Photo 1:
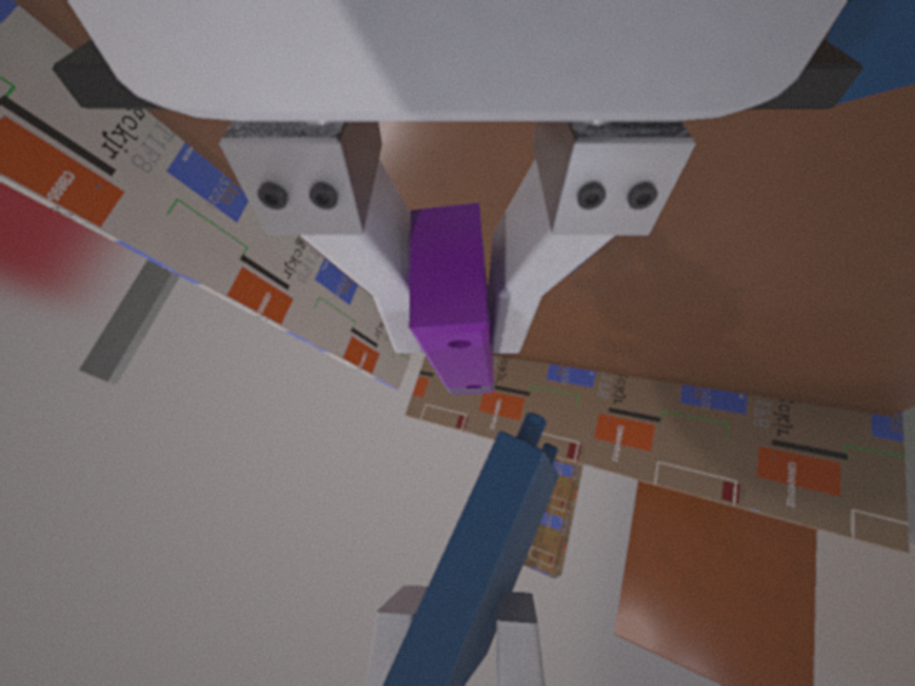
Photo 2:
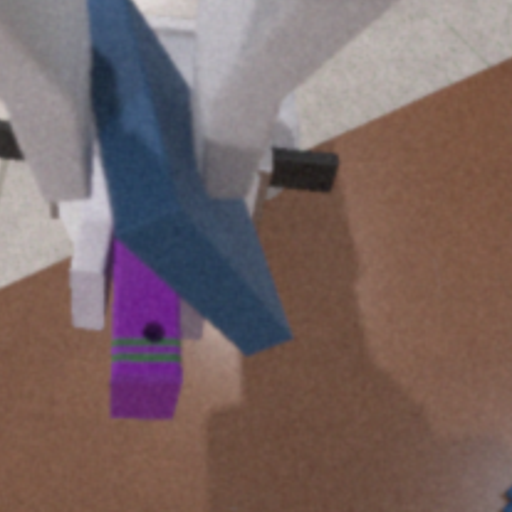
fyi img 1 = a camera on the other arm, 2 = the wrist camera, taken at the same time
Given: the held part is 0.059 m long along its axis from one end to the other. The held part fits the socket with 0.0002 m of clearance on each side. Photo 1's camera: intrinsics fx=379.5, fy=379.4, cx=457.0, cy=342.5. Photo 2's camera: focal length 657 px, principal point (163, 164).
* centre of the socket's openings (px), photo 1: (468, 369)
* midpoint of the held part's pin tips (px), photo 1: (545, 432)
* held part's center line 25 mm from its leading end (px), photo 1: (505, 527)
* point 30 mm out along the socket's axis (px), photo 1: (473, 492)
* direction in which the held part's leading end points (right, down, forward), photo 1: [0.45, -0.86, 0.24]
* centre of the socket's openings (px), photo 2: (153, 255)
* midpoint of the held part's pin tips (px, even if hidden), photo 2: (244, 250)
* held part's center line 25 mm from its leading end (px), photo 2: (201, 194)
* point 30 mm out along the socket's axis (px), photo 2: (161, 186)
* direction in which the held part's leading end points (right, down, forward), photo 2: [0.42, 0.52, 0.75]
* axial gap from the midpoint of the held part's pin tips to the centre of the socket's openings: 16.3 mm
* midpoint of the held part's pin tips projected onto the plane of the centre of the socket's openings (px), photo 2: (233, 283)
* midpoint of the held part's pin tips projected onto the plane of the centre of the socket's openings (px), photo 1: (539, 372)
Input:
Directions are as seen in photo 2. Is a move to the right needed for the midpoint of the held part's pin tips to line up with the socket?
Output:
no
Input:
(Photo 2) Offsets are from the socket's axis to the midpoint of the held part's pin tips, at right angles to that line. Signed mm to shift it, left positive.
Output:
20.1 mm
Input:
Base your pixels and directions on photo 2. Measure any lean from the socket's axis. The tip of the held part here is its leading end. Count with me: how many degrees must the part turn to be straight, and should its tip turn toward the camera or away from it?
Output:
8 degrees, toward the camera.
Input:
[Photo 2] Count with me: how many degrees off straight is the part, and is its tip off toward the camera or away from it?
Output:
8 degrees, away from the camera.
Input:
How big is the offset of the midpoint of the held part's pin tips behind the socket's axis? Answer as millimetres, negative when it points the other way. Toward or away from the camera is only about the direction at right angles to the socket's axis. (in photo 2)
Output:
-2.3
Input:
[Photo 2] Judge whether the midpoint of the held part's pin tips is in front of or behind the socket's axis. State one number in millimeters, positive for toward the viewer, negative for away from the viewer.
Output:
+2.3
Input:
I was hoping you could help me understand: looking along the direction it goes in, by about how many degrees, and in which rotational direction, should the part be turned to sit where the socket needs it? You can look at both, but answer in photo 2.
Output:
11° clockwise
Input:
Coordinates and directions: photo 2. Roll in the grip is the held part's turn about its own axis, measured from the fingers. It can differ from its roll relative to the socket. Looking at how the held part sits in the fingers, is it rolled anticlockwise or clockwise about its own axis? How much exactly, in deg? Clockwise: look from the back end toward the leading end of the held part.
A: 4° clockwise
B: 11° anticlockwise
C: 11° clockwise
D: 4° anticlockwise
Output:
B
